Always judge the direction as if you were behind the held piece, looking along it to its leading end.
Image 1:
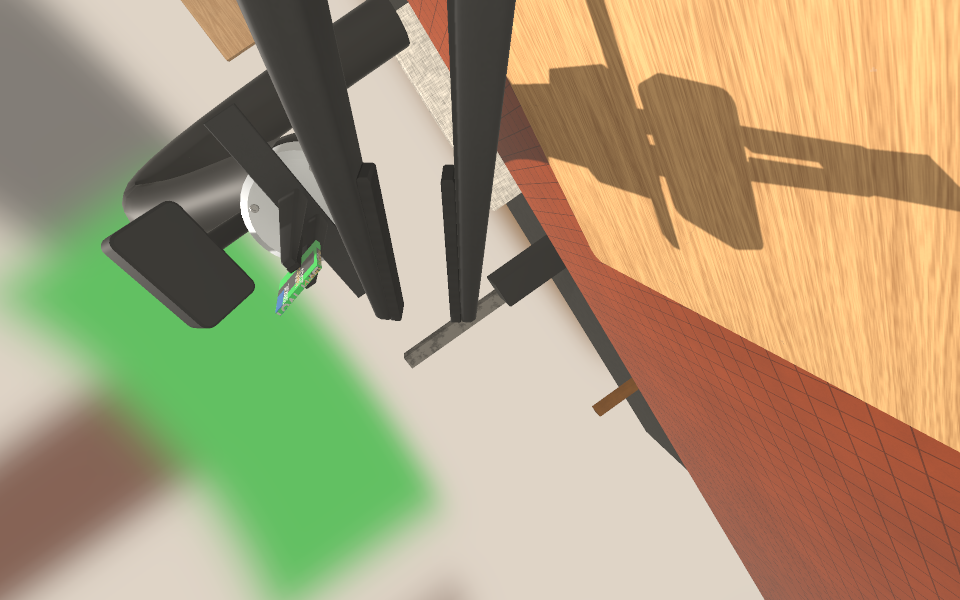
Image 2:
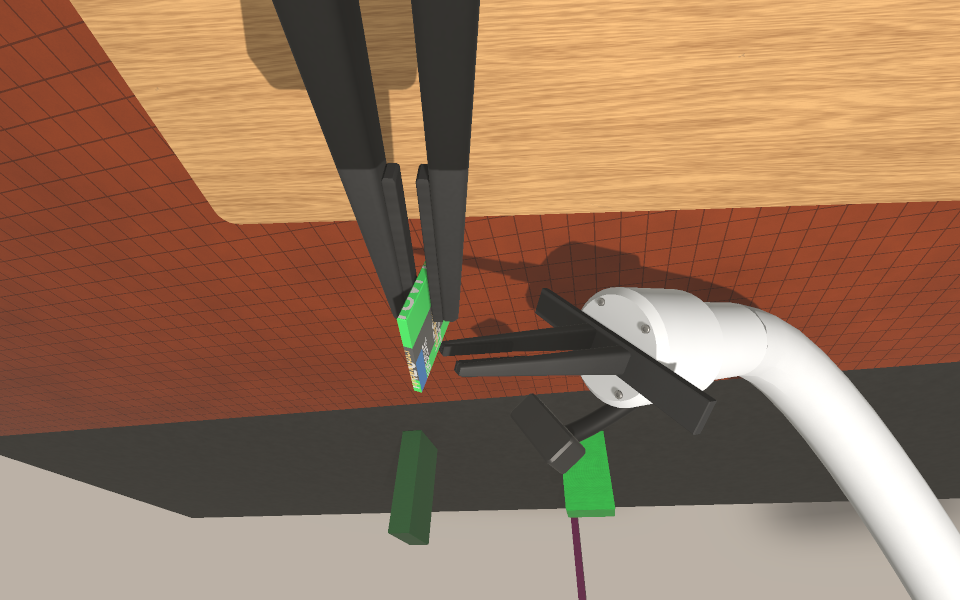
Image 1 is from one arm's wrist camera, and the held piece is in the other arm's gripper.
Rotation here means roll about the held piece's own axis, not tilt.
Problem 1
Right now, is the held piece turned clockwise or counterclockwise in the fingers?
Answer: clockwise

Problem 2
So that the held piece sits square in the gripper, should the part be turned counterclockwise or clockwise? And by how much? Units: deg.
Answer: counterclockwise, 14 degrees
